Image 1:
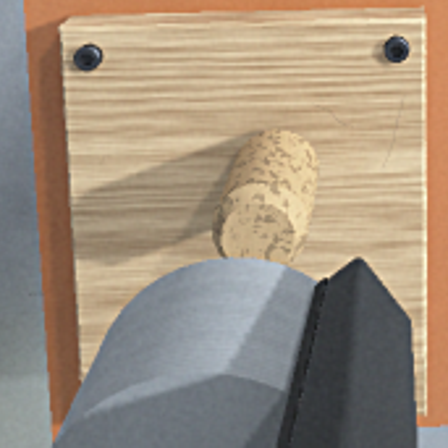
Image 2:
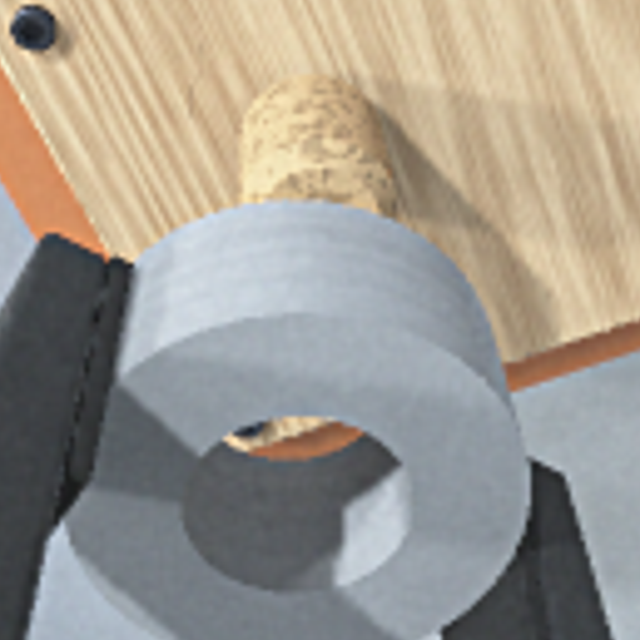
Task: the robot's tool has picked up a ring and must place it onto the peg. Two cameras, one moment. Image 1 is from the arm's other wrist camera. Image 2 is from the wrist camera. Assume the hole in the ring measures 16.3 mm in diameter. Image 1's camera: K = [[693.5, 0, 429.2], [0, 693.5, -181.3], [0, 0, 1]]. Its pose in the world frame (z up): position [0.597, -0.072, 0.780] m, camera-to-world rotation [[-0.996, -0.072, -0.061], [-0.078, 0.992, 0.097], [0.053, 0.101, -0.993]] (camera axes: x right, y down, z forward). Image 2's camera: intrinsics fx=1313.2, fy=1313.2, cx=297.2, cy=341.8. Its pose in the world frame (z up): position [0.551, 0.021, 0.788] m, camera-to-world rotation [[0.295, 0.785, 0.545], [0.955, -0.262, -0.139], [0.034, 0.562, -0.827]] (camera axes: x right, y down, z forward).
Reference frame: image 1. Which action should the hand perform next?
Shift the ring 2 mm left and 3 mm away from the camera. Then push it straight on.

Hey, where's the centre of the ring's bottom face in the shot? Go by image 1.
[234, 382]

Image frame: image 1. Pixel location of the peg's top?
[257, 237]

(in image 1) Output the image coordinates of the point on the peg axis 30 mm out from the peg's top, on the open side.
[209, 414]

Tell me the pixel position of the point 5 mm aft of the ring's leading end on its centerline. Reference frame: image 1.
[224, 422]

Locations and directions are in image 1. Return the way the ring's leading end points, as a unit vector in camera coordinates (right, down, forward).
[-0.05, -0.10, 0.99]

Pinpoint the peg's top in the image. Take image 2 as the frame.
[319, 221]

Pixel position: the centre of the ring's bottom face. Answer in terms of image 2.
[291, 380]

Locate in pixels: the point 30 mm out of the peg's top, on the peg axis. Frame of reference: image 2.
[337, 404]

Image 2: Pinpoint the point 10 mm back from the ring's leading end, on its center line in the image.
[295, 459]

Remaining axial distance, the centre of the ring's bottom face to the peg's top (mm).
29 mm

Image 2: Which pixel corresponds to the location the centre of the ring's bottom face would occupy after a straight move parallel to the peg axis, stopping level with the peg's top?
[282, 207]

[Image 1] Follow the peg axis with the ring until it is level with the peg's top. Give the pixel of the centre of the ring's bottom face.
[275, 220]

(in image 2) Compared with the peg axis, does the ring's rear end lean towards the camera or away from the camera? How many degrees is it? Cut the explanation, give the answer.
0°

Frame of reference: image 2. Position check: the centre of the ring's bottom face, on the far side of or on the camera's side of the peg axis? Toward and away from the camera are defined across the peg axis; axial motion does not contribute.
camera's side

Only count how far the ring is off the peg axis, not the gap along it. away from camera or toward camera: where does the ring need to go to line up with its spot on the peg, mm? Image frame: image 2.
away from camera, 2 mm
